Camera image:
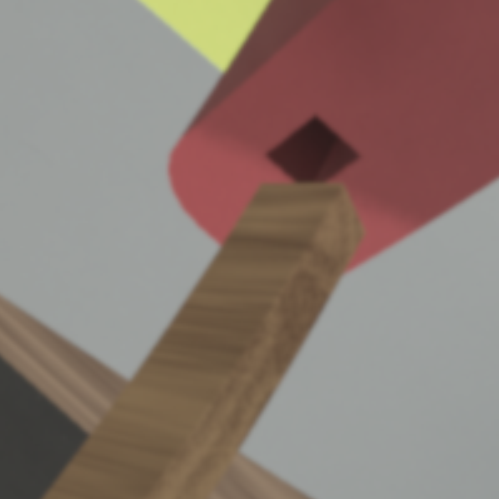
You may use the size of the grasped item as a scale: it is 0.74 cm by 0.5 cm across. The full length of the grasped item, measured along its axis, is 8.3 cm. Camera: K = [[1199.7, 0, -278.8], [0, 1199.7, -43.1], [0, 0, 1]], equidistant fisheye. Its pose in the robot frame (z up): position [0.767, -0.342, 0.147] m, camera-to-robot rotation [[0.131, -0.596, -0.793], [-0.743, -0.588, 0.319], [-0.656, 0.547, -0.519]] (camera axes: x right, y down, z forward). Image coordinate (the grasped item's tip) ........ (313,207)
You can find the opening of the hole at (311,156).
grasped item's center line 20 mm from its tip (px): (181,419)
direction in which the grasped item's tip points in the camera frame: [0.67, -0.59, 0.45]
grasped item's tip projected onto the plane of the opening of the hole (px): (356,123)
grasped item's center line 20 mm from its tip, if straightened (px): (193,414)
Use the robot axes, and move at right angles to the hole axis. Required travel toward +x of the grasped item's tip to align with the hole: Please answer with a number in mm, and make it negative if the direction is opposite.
-6.3
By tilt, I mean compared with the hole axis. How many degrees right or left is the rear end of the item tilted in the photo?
2° left.
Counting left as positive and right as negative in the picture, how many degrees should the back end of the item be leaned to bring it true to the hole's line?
-2°
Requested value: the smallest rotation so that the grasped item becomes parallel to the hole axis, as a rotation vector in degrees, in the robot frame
[1, 5, 0]
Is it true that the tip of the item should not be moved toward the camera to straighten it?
Yes
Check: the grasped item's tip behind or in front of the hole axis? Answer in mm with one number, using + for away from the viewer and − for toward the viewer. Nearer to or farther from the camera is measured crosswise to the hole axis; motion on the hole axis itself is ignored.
-5.9
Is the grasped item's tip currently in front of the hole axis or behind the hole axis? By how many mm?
in front, 5.9 mm
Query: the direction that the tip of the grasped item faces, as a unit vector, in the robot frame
[0.08, -0.01, -1.00]
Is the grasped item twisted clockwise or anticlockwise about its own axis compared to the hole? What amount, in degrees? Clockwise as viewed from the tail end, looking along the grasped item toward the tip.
clockwise, 29 deg
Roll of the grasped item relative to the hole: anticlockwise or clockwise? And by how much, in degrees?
clockwise, 29 deg
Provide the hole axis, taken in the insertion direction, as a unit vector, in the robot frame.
[0.00, 0.00, -1.00]
